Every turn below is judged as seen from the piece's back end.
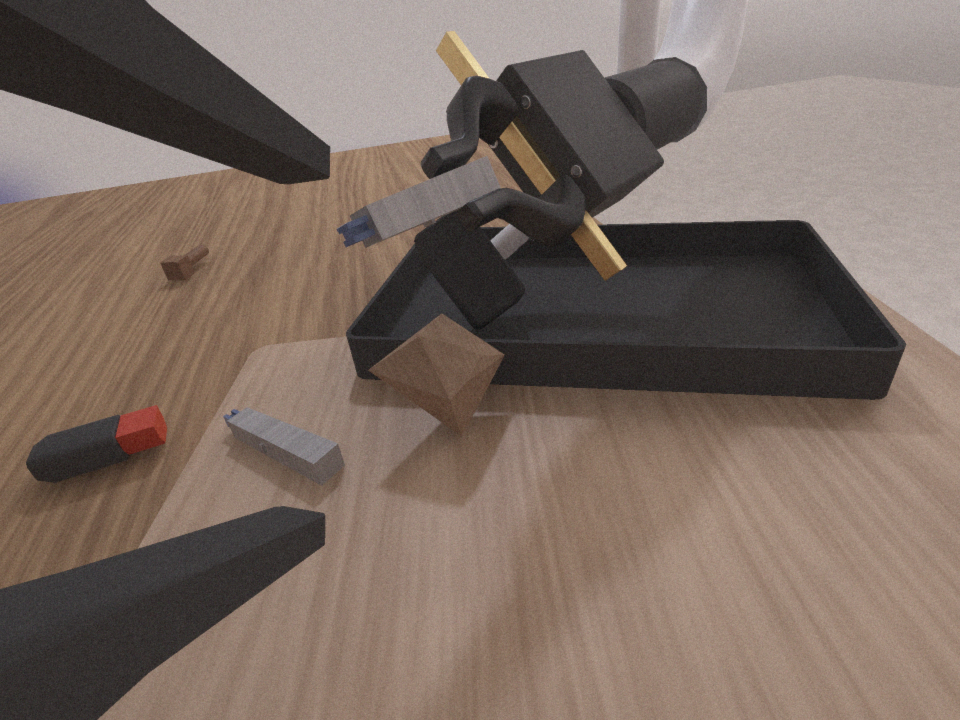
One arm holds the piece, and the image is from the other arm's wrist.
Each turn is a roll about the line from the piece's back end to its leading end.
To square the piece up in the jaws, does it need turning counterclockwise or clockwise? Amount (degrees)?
17° clockwise
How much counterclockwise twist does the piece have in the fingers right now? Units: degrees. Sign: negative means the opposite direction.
17
